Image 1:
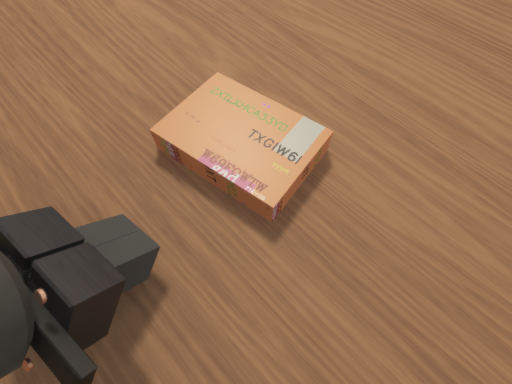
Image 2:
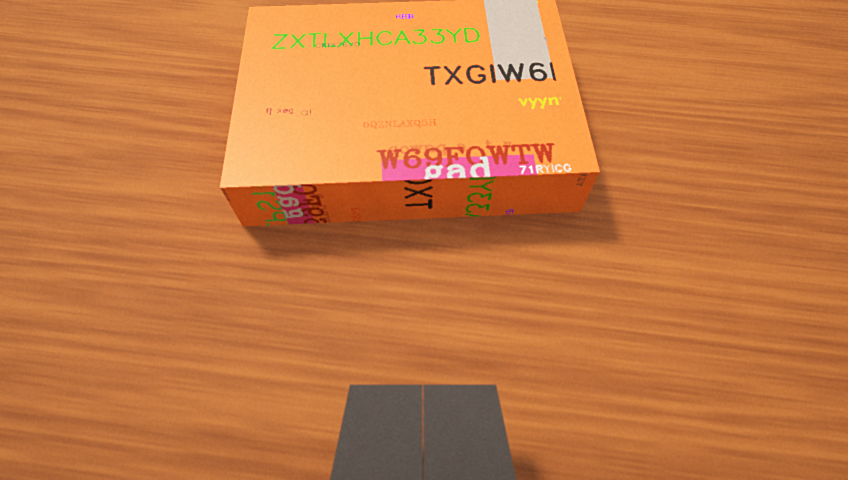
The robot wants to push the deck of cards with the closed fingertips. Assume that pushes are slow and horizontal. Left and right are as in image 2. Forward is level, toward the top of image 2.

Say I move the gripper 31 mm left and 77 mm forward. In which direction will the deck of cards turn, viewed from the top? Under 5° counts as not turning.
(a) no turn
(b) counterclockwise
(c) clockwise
c

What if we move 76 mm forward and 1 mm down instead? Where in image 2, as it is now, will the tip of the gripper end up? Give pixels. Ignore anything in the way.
(423, 135)
